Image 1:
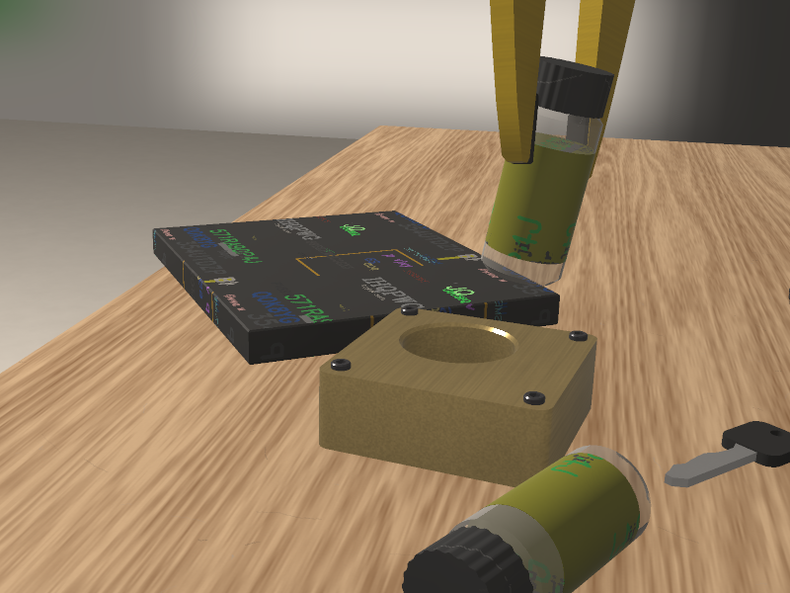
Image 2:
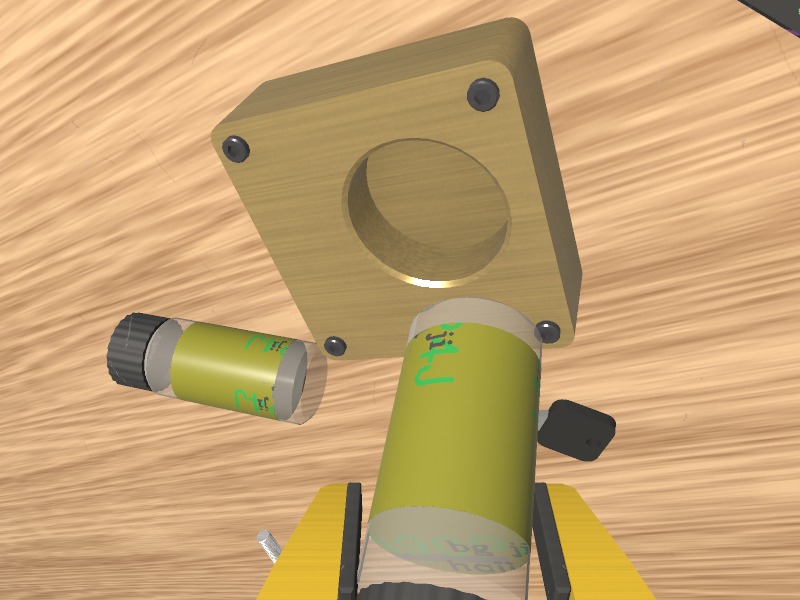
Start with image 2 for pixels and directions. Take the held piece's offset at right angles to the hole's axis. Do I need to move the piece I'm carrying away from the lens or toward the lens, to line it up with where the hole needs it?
I need to move it toward the lens.
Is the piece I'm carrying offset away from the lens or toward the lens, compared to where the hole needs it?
It's offset away from the lens.
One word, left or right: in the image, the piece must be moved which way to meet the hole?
left
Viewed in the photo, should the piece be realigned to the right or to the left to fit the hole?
Left
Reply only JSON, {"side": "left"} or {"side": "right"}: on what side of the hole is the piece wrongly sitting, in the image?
{"side": "right"}
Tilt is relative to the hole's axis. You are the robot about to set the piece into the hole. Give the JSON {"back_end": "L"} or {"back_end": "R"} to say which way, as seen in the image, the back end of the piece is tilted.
{"back_end": "R"}
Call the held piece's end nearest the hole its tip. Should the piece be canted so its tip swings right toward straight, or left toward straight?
Right
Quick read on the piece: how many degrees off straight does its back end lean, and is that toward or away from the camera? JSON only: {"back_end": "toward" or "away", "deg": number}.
{"back_end": "away", "deg": 8}
